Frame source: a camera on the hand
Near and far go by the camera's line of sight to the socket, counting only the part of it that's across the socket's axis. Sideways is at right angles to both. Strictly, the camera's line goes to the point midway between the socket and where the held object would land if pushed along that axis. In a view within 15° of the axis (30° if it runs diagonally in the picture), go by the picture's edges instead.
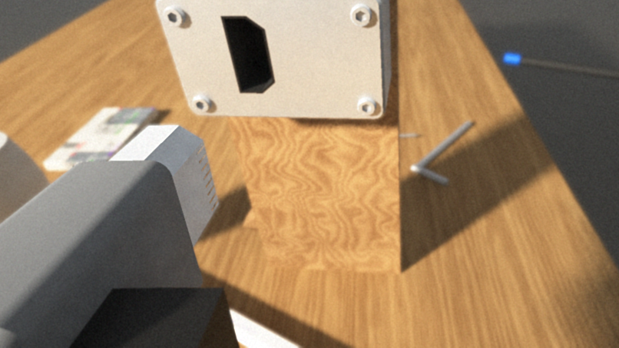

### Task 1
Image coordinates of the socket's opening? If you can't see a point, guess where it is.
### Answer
(250, 56)
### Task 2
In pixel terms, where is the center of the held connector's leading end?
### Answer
(187, 172)
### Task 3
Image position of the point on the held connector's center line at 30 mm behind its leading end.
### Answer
(99, 285)
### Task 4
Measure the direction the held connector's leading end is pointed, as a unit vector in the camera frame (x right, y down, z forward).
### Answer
[0.02, -0.45, 0.90]
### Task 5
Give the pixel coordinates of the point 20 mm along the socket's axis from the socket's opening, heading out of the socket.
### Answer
(222, 89)
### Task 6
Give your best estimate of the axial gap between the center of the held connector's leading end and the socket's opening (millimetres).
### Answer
44.8 mm
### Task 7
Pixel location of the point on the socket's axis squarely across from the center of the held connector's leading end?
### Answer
(172, 148)
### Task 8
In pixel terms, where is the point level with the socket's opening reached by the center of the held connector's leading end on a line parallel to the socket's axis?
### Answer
(259, 76)
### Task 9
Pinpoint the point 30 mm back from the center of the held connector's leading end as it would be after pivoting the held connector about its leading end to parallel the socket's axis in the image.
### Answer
(93, 301)
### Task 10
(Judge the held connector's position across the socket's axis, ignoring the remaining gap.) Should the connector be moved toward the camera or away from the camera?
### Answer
toward the camera
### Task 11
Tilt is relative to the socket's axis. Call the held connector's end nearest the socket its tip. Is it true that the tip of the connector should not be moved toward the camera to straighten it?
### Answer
No
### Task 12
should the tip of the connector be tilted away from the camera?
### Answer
no
